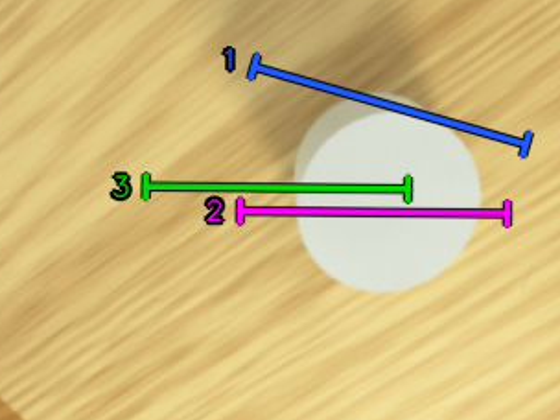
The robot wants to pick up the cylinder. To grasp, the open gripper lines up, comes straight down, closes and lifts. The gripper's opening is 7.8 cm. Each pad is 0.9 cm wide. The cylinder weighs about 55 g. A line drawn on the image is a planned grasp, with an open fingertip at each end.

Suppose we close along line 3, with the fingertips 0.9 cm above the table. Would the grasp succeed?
No
